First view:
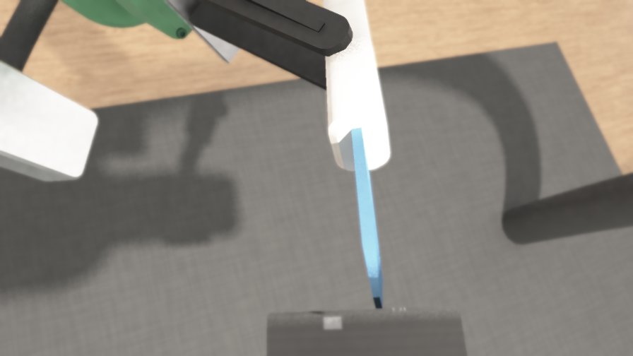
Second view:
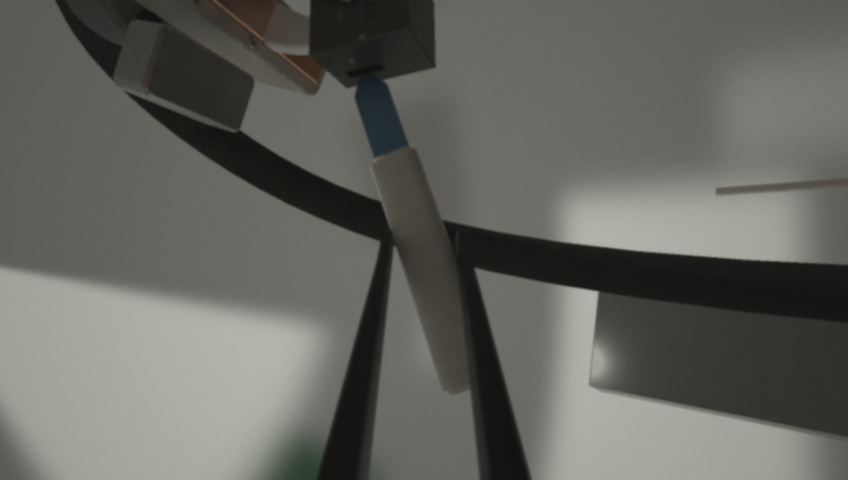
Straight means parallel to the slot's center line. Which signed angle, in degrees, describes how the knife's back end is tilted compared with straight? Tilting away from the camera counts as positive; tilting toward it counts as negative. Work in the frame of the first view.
+18°

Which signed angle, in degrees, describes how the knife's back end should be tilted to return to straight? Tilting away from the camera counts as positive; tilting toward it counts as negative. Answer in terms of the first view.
-18°
